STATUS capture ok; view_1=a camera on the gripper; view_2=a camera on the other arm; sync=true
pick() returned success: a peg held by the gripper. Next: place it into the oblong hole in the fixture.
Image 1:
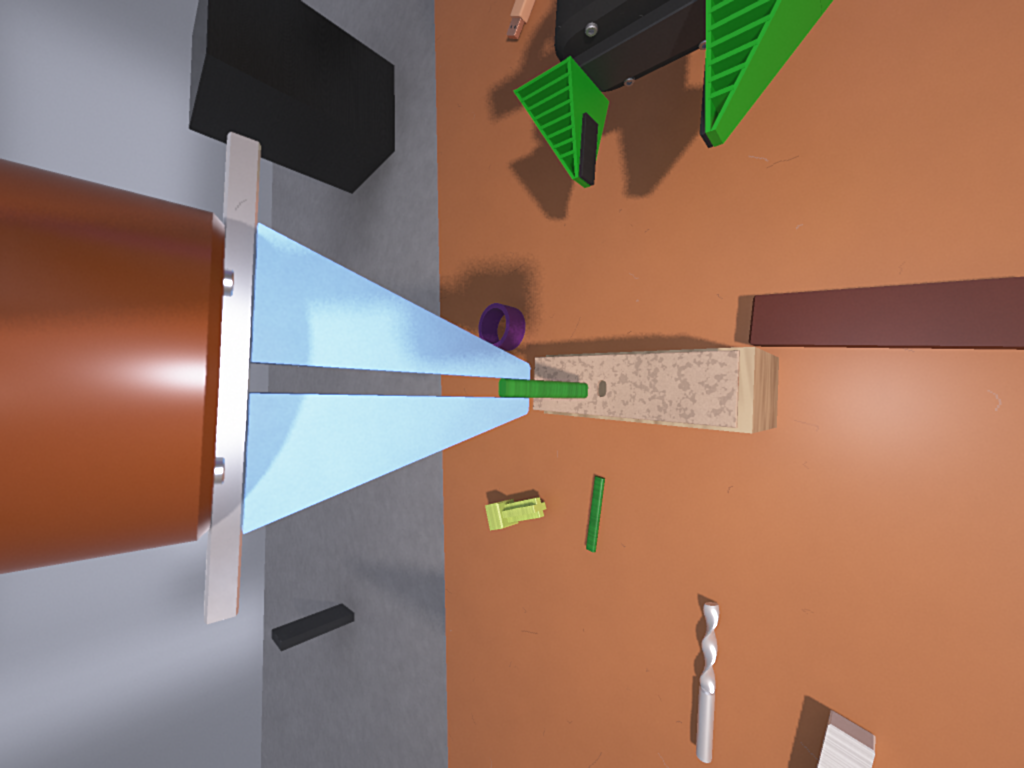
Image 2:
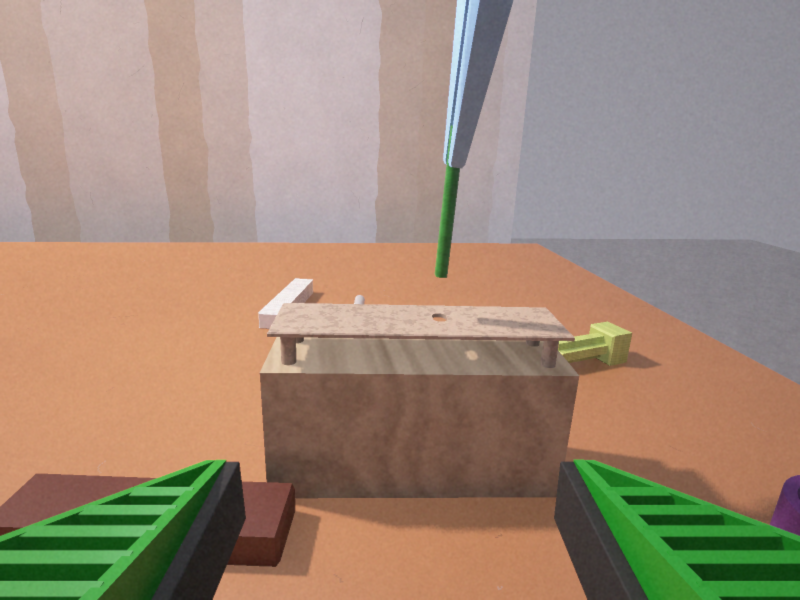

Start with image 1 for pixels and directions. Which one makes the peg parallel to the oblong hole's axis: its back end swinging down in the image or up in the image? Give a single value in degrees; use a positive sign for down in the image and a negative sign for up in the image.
0
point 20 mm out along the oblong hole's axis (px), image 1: (577, 387)
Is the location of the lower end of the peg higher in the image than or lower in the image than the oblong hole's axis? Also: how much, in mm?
lower, 1 mm
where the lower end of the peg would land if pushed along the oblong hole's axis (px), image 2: (438, 316)
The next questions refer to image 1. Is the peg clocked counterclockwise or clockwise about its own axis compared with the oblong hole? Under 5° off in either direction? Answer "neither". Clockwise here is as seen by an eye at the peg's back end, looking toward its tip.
neither
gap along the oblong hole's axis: 15 mm
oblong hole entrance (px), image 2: (439, 317)
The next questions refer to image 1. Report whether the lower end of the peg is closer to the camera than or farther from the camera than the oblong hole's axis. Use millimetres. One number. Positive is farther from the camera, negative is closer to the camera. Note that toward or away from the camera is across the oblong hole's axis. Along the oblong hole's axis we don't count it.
0
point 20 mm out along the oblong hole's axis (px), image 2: (443, 261)
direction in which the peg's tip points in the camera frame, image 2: [-0.08, 0.95, 0.31]
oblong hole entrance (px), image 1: (601, 388)
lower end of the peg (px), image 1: (584, 390)
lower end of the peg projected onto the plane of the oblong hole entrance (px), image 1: (602, 391)
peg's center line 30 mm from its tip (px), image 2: (451, 185)
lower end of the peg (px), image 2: (440, 275)
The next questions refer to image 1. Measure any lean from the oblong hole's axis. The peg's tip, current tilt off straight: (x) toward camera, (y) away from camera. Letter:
x
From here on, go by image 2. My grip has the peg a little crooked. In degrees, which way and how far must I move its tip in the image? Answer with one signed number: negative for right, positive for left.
-3°
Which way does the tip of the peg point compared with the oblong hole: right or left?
Left
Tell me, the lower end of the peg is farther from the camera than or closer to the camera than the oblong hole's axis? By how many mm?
farther, 1 mm
